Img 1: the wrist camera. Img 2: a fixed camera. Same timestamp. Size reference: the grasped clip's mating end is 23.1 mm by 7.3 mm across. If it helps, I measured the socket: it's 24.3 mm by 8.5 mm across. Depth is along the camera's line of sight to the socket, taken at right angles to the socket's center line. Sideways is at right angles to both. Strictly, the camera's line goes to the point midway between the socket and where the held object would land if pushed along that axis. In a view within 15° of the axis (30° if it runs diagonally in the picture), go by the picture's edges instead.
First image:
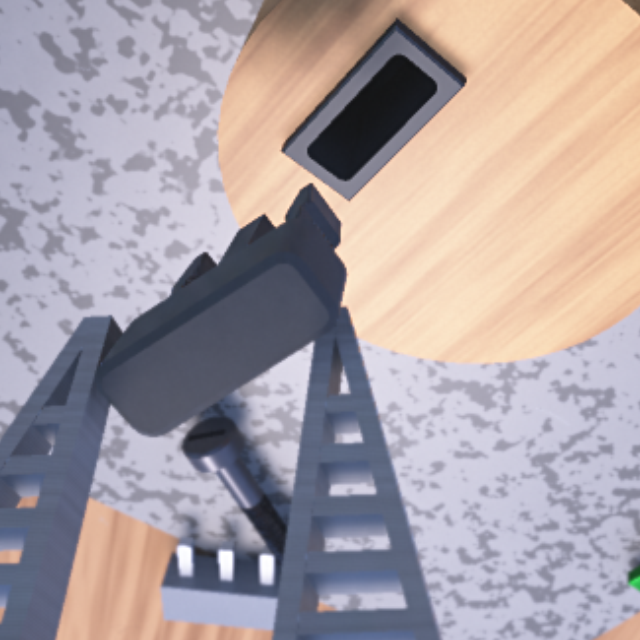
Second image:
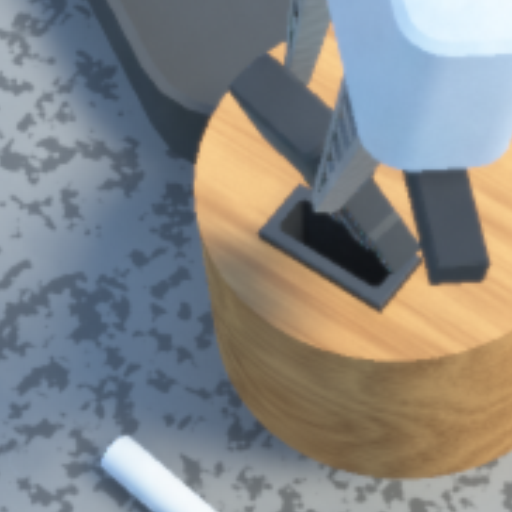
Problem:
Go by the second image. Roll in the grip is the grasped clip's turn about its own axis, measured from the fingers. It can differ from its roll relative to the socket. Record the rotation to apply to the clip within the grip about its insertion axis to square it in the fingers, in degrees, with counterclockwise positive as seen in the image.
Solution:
-28°
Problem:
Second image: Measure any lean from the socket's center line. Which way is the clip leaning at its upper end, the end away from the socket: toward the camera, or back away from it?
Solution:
Back away from it
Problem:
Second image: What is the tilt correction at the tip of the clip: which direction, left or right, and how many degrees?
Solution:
Left, 20°
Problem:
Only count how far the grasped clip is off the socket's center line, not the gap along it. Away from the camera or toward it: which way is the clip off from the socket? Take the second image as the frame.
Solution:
toward
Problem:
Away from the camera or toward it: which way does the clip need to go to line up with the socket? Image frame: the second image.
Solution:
away
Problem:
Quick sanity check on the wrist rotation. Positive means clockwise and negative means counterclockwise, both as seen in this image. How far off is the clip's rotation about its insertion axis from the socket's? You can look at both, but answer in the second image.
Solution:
16°
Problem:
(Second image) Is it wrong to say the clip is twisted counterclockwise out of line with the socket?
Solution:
Yes
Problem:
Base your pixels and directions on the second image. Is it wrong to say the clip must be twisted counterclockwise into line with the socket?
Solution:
No
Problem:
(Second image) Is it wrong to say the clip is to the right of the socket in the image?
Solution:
No
